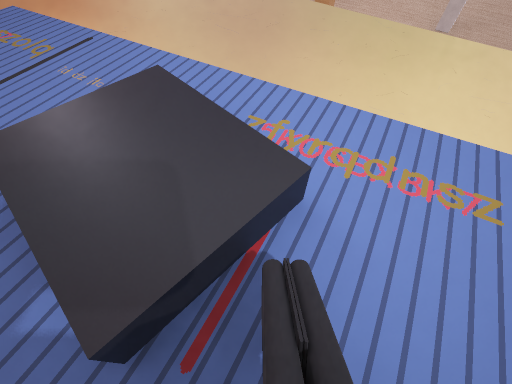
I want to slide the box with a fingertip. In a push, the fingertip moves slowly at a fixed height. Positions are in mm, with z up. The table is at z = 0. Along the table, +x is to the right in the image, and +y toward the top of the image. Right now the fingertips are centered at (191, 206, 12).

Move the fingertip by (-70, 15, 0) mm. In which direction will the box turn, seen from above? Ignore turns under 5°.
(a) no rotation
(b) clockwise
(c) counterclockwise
b
